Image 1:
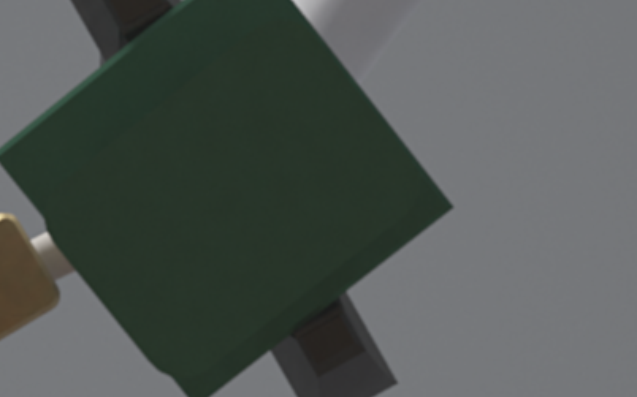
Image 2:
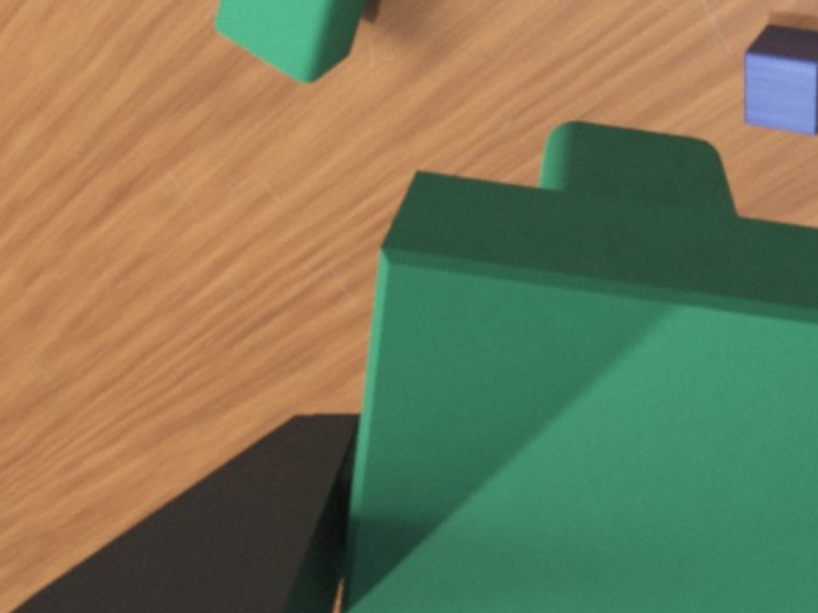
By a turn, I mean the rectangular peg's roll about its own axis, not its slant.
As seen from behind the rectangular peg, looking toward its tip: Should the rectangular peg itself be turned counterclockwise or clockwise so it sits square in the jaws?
counterclockwise
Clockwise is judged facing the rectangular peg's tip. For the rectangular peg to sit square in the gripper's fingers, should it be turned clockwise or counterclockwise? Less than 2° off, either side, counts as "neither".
clockwise
